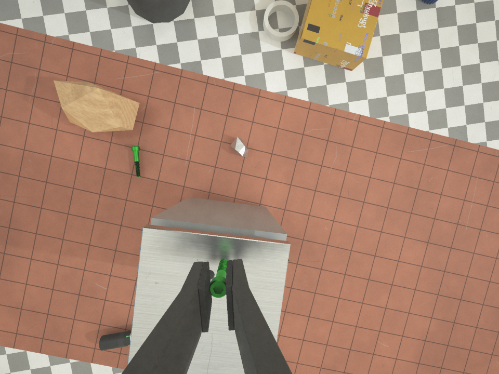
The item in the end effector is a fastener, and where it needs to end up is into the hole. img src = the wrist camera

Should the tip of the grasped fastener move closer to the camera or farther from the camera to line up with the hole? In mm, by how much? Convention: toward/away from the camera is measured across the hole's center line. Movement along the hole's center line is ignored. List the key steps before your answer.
Tip at [224, 263], hole at [209, 274]
Gap along the axis ≈ 2.5 mm
Pushed straight in, it lands at [224, 261]
Its miss has a component of 15.7 px closer to the camera
Scale that way ≈ 1.84 px/mm
Offset = 15.7 / 1.84 = 8.5 mm
Answer: 8.5 mm farther
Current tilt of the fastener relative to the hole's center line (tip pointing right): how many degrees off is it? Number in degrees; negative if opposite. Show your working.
Tip at [224, 263]
30 mm back along its center line: [218, 288]
If it were straight, that would be at [220, 288]
The difference has a component of 1.8 px left
At about 2.42 px/mm, that's 1.8 / 2.42 = 0.7 mm
Its back end leans asin(0.7 / 30) = 1° that way, so its tip points right
Answer: 1
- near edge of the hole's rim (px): [210, 270]
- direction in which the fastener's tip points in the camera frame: [-0.02, -0.06, 1.00]
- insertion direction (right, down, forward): [-0.04, -0.06, 1.00]
